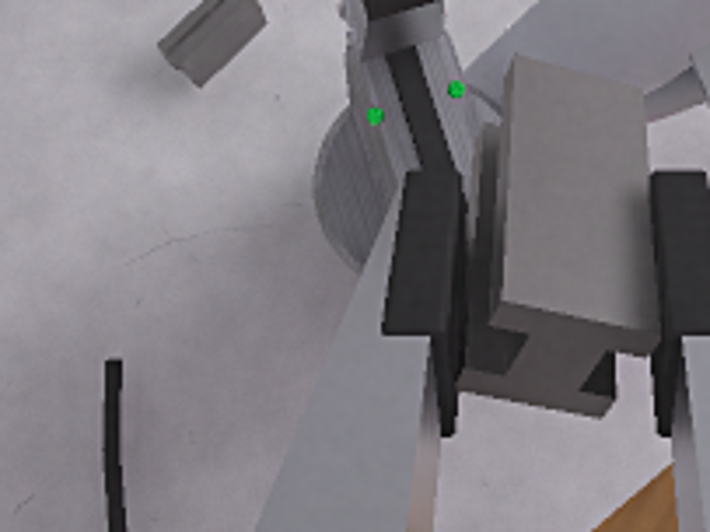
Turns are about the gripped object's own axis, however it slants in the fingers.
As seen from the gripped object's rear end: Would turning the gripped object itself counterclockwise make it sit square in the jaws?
yes
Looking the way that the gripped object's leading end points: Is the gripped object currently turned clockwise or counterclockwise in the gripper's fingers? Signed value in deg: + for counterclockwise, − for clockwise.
-20
